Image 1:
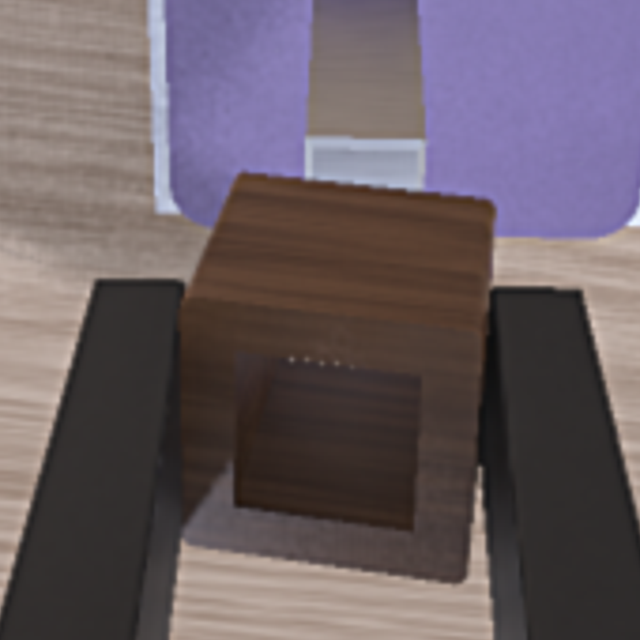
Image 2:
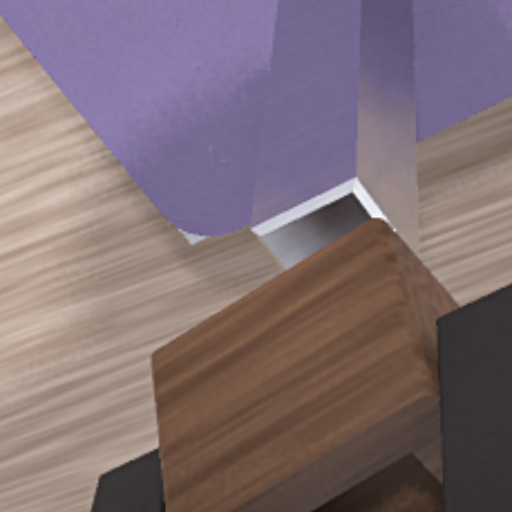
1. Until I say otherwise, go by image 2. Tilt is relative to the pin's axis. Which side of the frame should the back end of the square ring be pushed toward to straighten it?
Left

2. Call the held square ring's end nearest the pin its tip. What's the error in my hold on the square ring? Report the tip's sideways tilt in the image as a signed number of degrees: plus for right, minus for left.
-12°

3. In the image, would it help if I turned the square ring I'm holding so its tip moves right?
Yes

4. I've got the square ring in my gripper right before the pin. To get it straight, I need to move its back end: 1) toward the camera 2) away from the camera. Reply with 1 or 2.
1

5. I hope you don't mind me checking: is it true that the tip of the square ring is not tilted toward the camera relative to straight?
No
